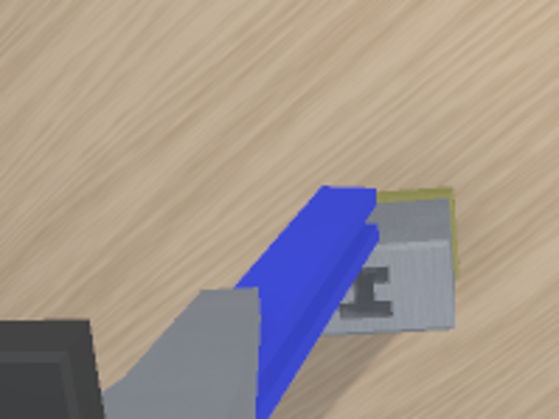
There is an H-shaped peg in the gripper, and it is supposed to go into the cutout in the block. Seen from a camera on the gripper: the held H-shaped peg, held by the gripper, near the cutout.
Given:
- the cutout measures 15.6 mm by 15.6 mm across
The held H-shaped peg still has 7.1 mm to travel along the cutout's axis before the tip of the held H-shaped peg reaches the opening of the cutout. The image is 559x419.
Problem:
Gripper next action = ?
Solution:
Swing the H-shaped peg's tail end 7.6° right and 9.8° toward the camera, pivoting on its tip. Twist it 3.2° counterclockwise, as seen from its tail end. Shift the H-shaped peg 10.3 mm right and 24.0 mm away from the camera. Then push it straight in.
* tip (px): (350, 213)
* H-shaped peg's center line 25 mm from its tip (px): (322, 251)
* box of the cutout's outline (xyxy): [335, 266, 392, 319]
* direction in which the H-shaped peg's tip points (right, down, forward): [0.27, -0.35, 0.90]
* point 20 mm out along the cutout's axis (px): (357, 319)
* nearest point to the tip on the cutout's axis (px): (361, 302)
